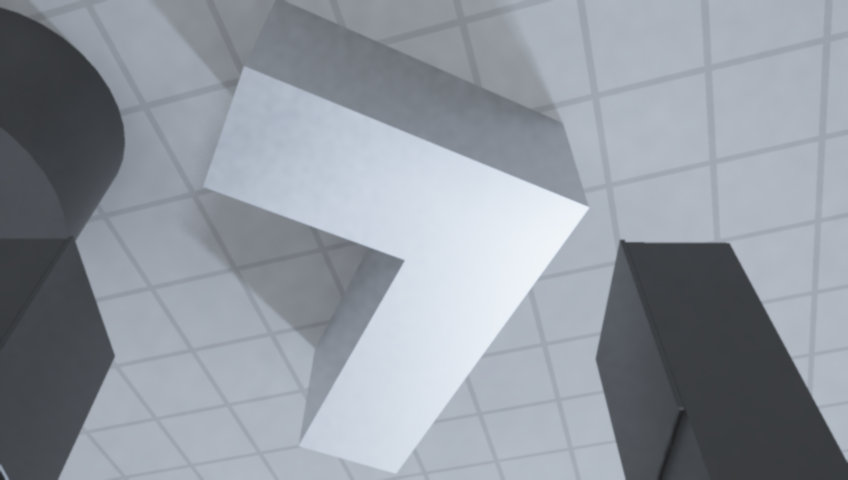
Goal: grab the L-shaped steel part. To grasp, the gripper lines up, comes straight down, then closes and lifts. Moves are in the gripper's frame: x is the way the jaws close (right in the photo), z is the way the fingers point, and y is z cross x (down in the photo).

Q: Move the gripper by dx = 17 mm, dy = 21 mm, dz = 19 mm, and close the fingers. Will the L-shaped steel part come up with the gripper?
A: No.

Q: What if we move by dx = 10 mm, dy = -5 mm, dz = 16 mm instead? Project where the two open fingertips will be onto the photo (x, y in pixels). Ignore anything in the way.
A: [194, 205] and [659, 208]

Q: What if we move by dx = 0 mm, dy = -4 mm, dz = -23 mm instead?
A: [15, 411] and [650, 414]

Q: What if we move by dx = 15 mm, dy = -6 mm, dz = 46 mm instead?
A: [258, 109] and [646, 111]
